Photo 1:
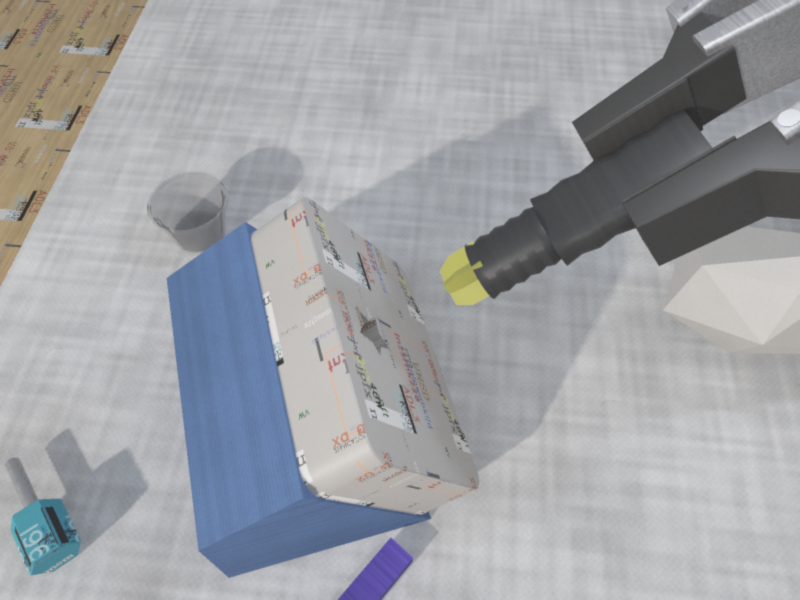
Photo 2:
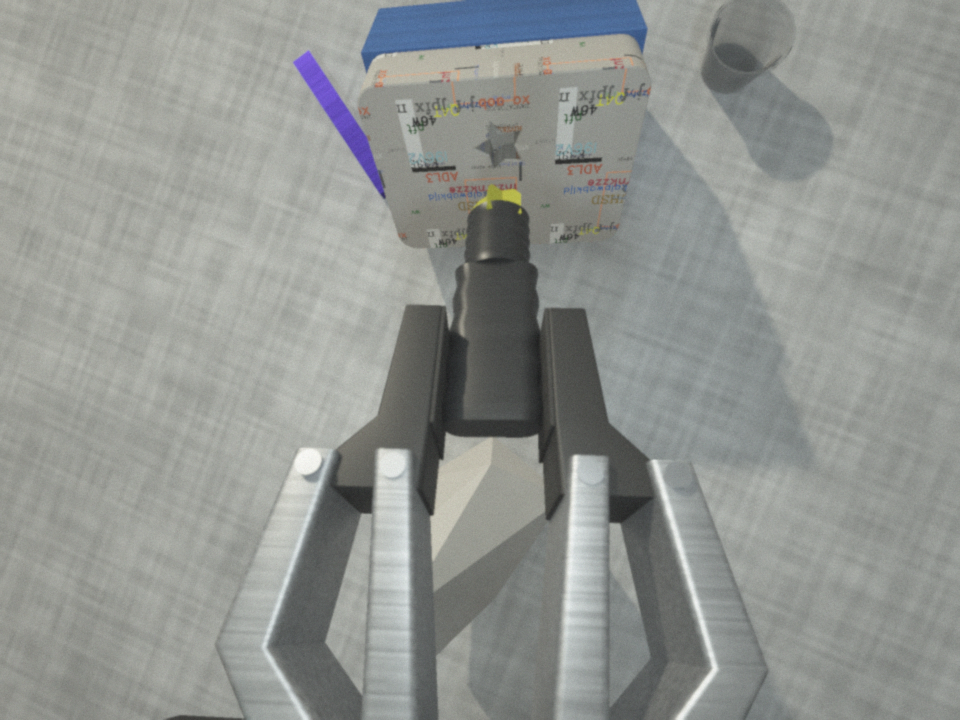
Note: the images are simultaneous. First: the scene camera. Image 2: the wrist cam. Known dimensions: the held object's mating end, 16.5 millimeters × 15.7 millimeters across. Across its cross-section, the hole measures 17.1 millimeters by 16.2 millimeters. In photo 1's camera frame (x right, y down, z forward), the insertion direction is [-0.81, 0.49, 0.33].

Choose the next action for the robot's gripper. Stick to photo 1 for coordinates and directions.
It's lined up and straight, so slide it straight in.
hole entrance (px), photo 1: (374,332)
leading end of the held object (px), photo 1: (450,288)
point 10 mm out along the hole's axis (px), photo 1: (400,317)
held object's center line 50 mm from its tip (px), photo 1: (603,200)
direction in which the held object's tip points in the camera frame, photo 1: [-0.81, 0.48, 0.33]
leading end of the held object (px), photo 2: (498,199)
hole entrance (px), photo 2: (500,147)
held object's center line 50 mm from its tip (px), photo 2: (494,325)
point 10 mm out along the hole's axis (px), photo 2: (499,164)
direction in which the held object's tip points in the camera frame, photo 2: [0.04, -0.85, 0.53]
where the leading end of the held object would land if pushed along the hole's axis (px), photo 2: (500,147)
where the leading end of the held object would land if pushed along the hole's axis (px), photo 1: (374,332)
